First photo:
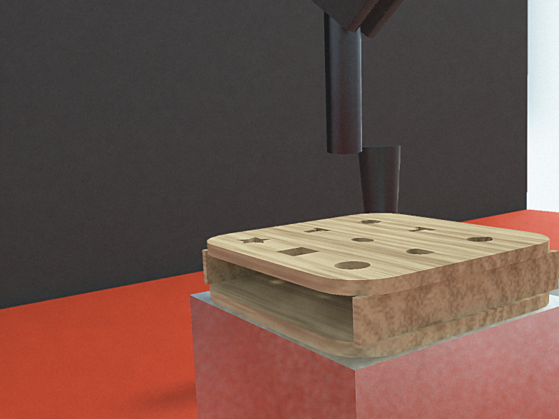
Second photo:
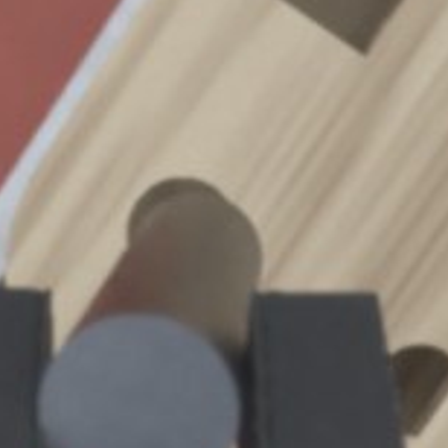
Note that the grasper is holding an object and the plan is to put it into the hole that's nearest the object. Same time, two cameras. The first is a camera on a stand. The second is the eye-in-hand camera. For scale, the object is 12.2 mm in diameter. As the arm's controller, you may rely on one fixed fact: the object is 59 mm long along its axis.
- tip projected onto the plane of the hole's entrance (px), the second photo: (180, 221)
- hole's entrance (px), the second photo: (182, 233)

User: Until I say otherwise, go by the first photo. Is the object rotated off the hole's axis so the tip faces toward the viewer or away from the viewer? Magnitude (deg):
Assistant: away, 7°

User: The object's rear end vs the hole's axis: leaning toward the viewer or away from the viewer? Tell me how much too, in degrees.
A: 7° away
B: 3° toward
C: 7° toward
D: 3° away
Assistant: C
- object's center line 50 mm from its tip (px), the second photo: (150, 381)

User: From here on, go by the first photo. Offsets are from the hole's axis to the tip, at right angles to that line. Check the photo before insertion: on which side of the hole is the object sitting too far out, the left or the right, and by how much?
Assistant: The left, 1 mm
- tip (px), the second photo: (196, 258)
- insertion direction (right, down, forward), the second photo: [0.00, -0.18, 0.98]
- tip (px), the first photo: (344, 151)
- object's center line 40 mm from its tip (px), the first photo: (342, 32)
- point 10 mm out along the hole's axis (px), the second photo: (185, 241)
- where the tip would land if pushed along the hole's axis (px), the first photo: (348, 265)
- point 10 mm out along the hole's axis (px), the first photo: (351, 237)
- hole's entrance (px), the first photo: (352, 265)
